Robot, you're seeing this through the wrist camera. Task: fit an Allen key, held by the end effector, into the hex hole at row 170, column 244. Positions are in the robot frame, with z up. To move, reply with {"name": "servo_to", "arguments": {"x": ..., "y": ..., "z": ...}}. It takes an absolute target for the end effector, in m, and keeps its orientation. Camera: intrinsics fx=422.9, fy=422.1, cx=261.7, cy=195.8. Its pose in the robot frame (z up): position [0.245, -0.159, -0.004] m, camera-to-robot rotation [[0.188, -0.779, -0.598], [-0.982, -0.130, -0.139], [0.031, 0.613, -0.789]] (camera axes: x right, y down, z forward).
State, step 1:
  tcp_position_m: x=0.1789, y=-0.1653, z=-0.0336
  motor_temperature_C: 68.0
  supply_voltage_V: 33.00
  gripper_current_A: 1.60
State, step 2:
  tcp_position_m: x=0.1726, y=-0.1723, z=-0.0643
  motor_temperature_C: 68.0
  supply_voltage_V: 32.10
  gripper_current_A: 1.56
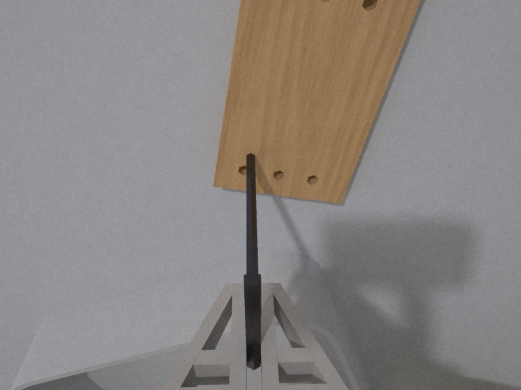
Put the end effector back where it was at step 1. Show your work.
Now at x=0.1726, y=-0.1723, z=-0.0643
Move by x=0.0063, y=0.0070, z=0.0307
x: 0.1726 + 0.0063 = 0.1789
y: -0.1723 + 0.0070 = -0.1653
z: -0.0643 + 0.0307 = -0.0336
Final answer: {"name": "servo_to", "arguments": {"x": 0.1789, "y": -0.1653, "z": -0.0336}}

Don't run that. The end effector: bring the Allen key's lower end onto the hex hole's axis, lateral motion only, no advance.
{"name": "servo_to", "arguments": {"x": 0.1668, "y": -0.1711, "z": -0.0643}}

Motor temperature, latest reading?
68.0 C
